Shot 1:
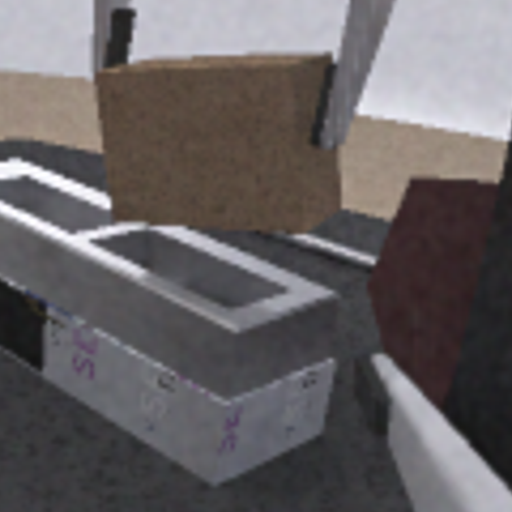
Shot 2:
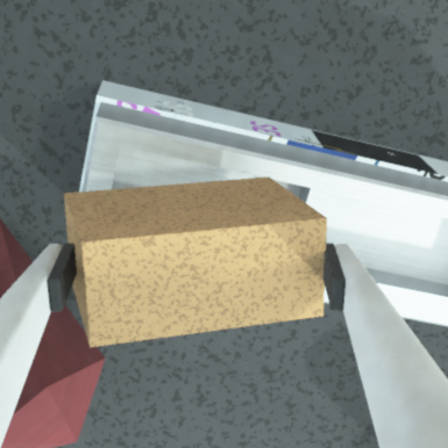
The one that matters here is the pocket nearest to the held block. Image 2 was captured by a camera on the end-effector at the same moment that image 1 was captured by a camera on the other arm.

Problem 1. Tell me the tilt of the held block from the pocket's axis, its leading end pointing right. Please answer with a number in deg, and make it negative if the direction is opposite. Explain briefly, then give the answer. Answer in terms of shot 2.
Leading end at (171, 228)
30 mm back along its center line: (207, 276)
If it were straight, that would be at (172, 288)
The difference has a component of 35.3 px right
At about 5.52 px/mm, that's 35.3 / 5.52 = 6.4 mm
Its tail end leans asin(6.4 / 30) = 12° that way, so its leading end points left
Final answer: -12
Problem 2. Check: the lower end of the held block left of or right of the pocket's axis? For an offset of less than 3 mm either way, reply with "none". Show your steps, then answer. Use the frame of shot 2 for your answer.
Leading end at (171, 228), pocket at (207, 207)
Gap along the axis ≈ 13.6 mm
Pushed straight in, it lands at (171, 207)
Its miss has a component of 35.8 px left
Scale that way ≈ 4.3 px/mm
Offset = 35.8 / 4.3 = 8.3 mm
Final answer: Left
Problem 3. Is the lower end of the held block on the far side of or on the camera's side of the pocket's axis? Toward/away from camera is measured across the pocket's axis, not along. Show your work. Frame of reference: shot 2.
Shot 2: leading end at (171, 228), pocket at (207, 207)
Shot 1: leading end at (226, 215), pocket at (185, 264)
Let g be the gap along the axis, d the offset away from shot 2's camera, and s the offset to the right in shot 2
s ≈ -8.3 mm
In shot 2 it looks 3.3 mm out along the axis: 0.34 g + 0.94 d + 0.06 s = 3.3
In shot 1 it looks 11.2 mm out along the axis: 0.94 g + 0.32 d + 0.15 s = 11.2
Solving: g = 13.5 mm, d = -0.9 mm
Final answer: Camera's side
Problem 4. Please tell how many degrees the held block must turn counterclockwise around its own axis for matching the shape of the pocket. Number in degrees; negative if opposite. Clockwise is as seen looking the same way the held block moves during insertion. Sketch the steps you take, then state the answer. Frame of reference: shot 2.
Across its leading end, its midline runs from (67, 238) to (268, 219)
Matched to the pocket, that would run from (68, 213) to (265, 241)
So it's rolled about 14° counterclockwise
Final answer: -14
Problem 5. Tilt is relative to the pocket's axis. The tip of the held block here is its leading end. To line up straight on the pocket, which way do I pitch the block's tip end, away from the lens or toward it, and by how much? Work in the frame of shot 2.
Toward the lens, 3°
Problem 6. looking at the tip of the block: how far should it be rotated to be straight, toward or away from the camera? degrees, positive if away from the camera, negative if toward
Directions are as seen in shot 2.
-3°
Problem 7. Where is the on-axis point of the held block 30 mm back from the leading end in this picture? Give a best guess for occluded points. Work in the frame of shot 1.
(212, 73)
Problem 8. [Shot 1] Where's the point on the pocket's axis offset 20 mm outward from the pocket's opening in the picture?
(196, 176)
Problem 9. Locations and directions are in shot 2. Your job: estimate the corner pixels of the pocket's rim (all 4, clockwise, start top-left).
(120, 145), (310, 187), (287, 265), (103, 227)
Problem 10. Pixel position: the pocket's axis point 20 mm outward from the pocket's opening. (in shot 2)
(211, 240)
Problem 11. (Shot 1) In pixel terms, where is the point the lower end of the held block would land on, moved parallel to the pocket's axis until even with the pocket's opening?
(218, 275)
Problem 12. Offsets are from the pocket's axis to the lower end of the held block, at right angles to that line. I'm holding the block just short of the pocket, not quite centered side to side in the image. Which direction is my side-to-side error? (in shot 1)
Rightward.
